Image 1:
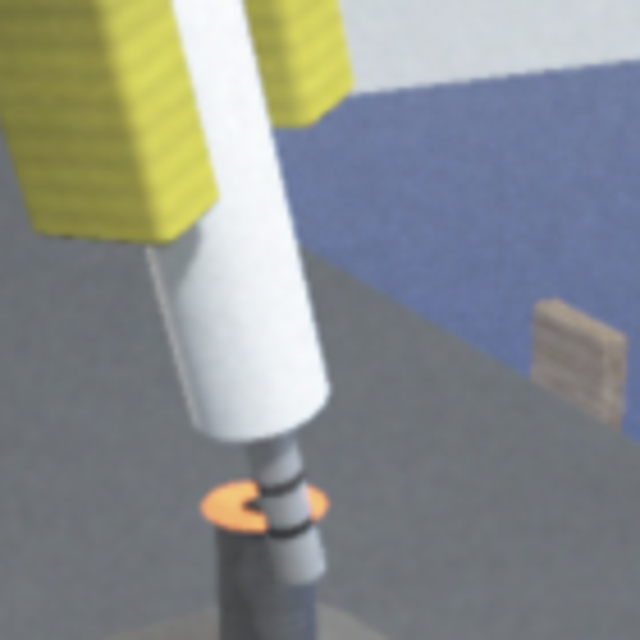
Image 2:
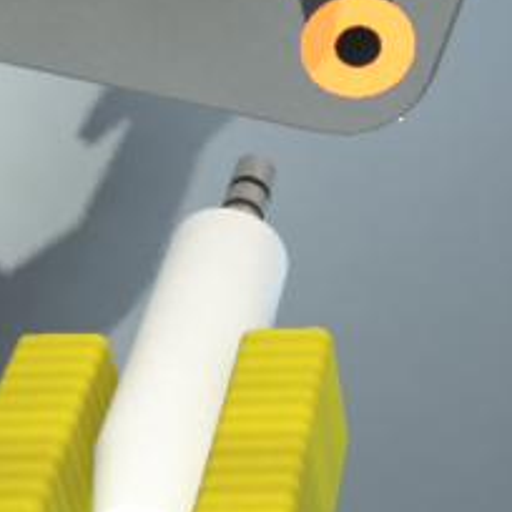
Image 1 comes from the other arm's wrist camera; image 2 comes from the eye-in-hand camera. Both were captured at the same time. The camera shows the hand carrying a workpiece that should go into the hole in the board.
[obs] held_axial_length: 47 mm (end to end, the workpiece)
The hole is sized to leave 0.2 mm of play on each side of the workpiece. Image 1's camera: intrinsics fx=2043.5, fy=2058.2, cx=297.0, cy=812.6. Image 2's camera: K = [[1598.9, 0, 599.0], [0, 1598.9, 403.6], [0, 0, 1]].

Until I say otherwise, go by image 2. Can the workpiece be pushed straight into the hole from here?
Not yet. Swing the workpiece's rear end 13° right and 5° away from the camera, pivoting on its tip. Shift the workpiece 10.4 mm right and 9.8 mm towards the camera. Then guide it straight in.
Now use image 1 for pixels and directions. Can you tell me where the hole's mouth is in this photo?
(264, 505)
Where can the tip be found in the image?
(302, 575)
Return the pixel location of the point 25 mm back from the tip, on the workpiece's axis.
(221, 251)
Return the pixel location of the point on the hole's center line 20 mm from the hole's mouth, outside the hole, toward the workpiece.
(257, 246)
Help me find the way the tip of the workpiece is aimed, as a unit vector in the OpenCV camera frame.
[0.21, 0.75, 0.63]
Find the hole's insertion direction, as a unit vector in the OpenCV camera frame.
[0.02, 0.86, 0.52]
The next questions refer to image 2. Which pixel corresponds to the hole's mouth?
(358, 46)
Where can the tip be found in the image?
(256, 168)
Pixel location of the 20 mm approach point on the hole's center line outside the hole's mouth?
(393, 180)
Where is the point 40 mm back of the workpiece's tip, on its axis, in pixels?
(162, 471)
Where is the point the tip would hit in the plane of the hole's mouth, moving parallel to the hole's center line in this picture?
(256, 165)
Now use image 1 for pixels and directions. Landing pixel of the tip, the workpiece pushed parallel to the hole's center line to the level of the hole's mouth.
(302, 581)
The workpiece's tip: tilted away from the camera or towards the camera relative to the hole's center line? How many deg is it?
Away, 9°
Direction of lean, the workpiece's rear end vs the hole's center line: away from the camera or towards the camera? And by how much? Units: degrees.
Towards, 9°
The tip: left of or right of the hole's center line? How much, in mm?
Right, 2.7 mm
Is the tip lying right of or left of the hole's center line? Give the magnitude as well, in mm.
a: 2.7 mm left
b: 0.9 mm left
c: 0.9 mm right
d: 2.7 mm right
d
